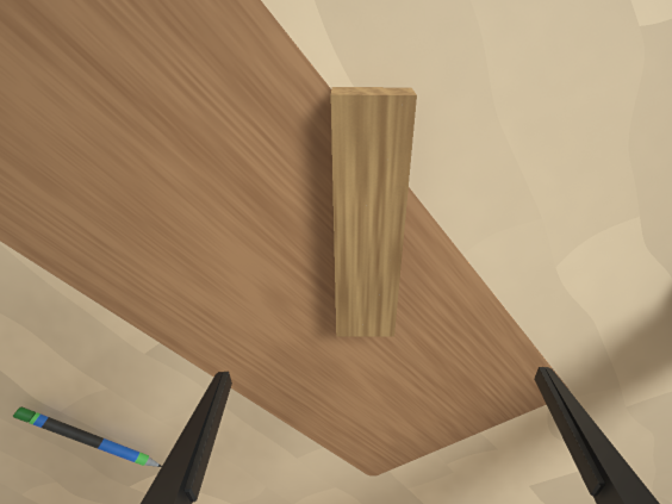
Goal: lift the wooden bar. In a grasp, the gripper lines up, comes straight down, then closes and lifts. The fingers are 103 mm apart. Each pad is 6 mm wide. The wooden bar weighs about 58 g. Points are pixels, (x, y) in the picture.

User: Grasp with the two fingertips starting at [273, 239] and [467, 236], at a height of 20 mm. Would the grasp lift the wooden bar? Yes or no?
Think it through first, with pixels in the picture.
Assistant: Way in: clear.
Between the pads: nothing. They close 2 mm short of it.
Answer: No
